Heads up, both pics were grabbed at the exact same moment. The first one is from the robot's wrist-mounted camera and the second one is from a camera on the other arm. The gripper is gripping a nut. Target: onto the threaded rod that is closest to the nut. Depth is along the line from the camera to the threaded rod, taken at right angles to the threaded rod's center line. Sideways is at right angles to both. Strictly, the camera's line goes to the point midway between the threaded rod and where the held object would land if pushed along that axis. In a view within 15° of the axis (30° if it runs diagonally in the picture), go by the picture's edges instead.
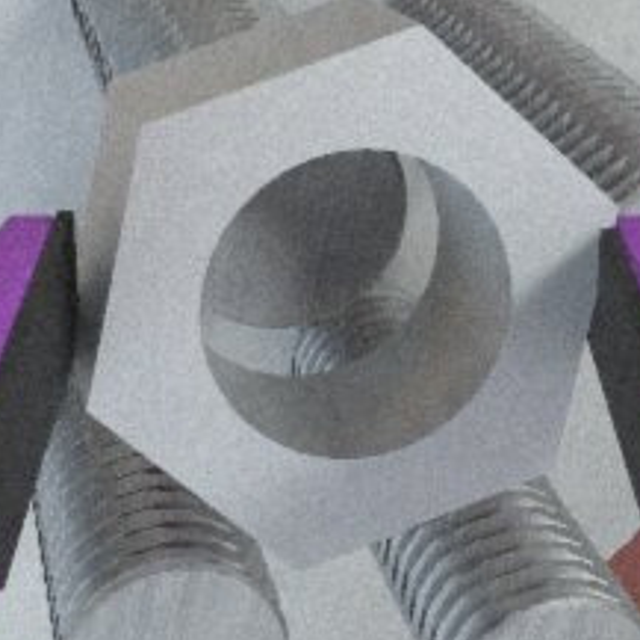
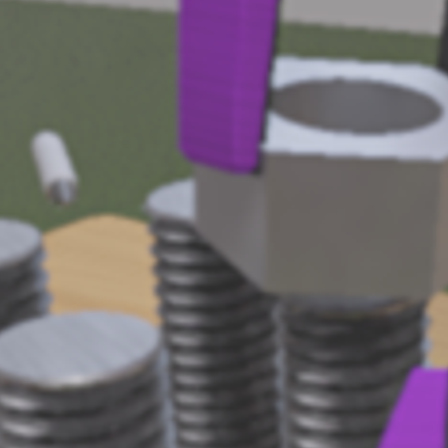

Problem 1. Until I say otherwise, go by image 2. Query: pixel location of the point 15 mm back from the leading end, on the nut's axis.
(353, 141)
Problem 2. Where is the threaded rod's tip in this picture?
(351, 278)
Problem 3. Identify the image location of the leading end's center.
(349, 238)
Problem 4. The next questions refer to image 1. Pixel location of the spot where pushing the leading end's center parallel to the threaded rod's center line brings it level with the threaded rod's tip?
(287, 215)
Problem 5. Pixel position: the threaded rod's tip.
(287, 215)
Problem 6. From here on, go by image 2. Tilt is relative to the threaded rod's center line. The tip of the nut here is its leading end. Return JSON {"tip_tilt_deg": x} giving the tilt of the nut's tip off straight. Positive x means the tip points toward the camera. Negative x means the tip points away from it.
{"tip_tilt_deg": -5}
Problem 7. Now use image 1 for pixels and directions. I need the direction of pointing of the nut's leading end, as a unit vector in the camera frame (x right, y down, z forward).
[-0.23, -0.25, 0.94]
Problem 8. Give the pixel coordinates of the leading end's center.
(302, 240)
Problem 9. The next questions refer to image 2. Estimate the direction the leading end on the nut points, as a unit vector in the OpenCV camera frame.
[-0.09, 0.86, 0.50]
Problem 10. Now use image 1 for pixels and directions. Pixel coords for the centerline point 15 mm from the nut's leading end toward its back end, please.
(342, 287)
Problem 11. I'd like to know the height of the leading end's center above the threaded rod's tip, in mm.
6.3
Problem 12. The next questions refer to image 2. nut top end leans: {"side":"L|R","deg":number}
{"side":"R","deg":4}
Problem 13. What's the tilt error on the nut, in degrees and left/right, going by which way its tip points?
4° left
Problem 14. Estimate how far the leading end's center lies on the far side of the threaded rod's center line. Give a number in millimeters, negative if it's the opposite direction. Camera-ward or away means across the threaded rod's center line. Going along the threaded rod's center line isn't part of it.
0.0
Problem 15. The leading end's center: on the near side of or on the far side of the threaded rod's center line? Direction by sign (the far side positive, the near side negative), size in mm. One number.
0.0
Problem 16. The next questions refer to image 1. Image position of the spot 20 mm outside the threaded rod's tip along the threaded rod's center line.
(338, 301)
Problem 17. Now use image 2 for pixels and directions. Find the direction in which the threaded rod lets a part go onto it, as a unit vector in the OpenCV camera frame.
[-0.01, 0.90, 0.43]
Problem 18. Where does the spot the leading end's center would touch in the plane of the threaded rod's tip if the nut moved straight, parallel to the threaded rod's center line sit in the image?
(351, 278)
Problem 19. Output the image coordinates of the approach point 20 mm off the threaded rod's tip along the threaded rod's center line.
(345, 148)
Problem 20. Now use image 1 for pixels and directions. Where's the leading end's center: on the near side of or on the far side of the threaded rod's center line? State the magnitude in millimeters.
0.0 mm
